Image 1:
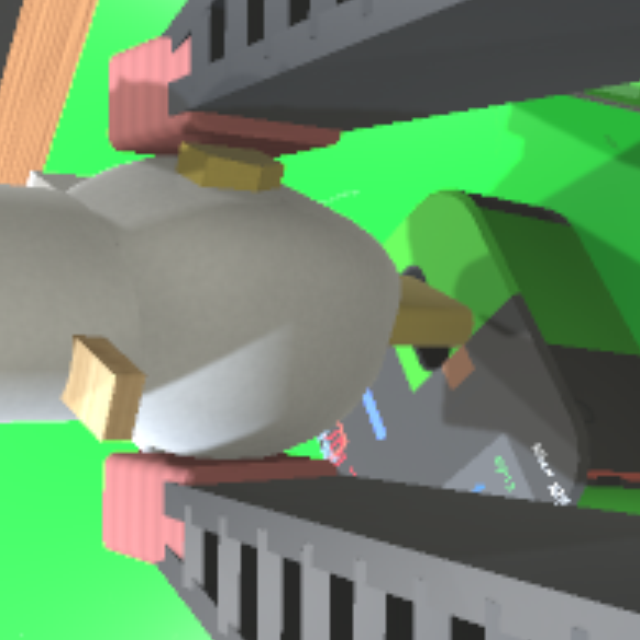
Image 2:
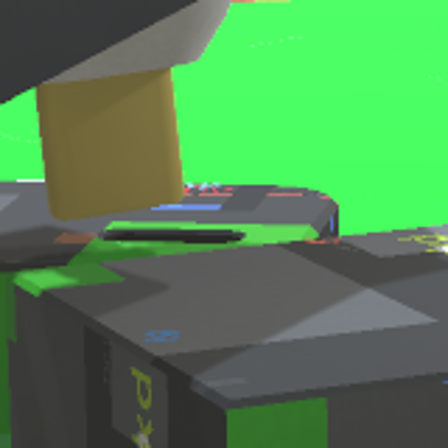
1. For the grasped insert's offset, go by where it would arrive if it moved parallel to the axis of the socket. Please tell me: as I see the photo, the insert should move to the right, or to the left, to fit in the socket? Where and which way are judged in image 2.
To the right
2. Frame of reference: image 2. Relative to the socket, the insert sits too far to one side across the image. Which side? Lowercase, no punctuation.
left
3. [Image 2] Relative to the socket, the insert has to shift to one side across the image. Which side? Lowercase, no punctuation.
right
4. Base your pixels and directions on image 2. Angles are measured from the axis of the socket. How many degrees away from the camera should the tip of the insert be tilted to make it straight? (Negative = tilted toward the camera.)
2°
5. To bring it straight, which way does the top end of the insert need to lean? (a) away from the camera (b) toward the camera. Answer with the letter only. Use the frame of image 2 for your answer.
b
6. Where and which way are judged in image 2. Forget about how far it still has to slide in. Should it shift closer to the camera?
No
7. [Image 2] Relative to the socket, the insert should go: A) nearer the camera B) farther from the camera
B
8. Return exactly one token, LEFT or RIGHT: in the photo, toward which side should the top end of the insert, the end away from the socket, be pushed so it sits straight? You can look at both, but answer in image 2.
RIGHT
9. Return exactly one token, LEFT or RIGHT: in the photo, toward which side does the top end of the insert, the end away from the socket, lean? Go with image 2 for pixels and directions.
LEFT
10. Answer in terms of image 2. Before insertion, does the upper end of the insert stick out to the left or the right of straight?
left
